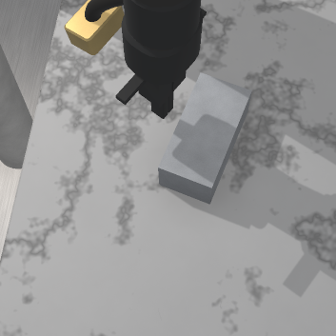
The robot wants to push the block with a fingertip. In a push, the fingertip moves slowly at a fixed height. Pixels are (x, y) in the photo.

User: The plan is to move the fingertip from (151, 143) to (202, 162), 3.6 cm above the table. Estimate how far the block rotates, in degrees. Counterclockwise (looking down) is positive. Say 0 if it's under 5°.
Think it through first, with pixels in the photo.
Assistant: In the photo, it goes mostly right.
The center of mass is at (205, 138). Projected to the push's height, it's at (205, 133).
The push's line passes below the center of mass.
Pushing right, below the center of mass, turns it counterclockwise.
Answer: 35
